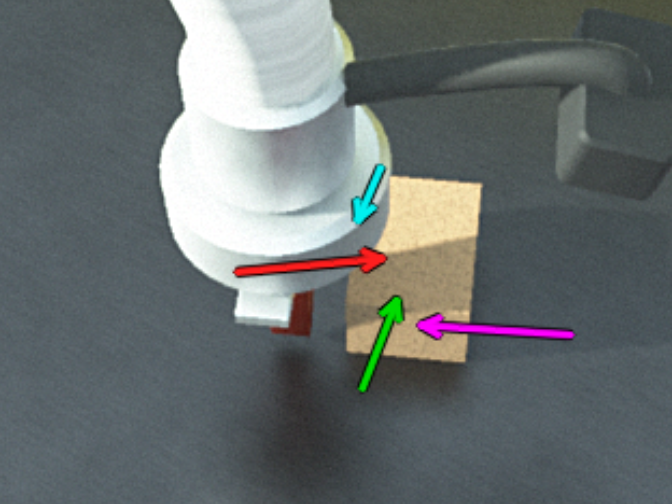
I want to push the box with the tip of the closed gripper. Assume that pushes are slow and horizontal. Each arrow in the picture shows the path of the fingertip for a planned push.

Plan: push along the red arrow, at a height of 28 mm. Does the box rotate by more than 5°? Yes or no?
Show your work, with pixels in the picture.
The push goes from [237, 271] to [381, 258].
In the picture, it goes mostly right.
The center of mass is at [414, 267]. Projected to the push's height, it's at [414, 254].
The push's line passes through the center of mass.
Pushing right, through the center of mass, slides it with almost no turn.
Answer: No
